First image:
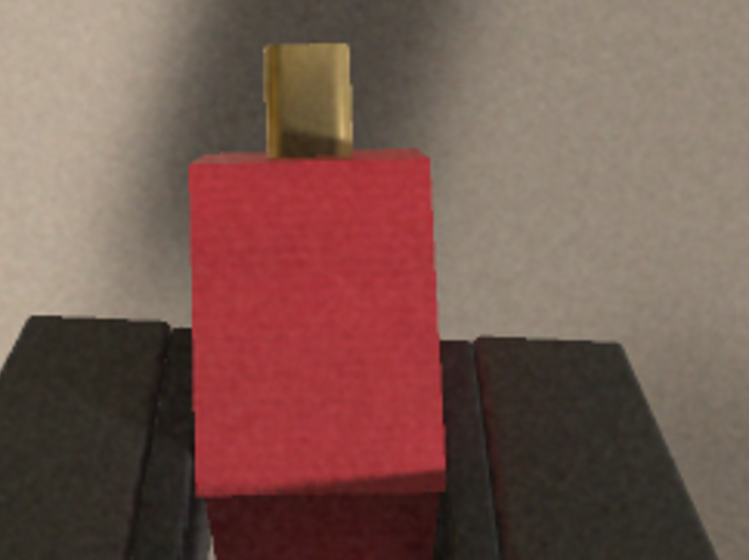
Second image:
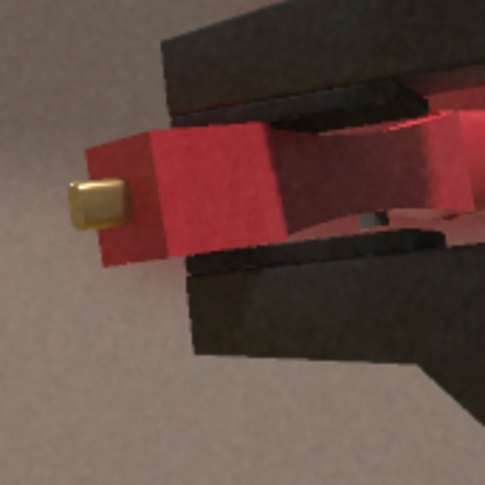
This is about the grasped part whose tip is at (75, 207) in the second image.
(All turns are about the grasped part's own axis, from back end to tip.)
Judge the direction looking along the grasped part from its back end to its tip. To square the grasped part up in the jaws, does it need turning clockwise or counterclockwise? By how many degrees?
0°
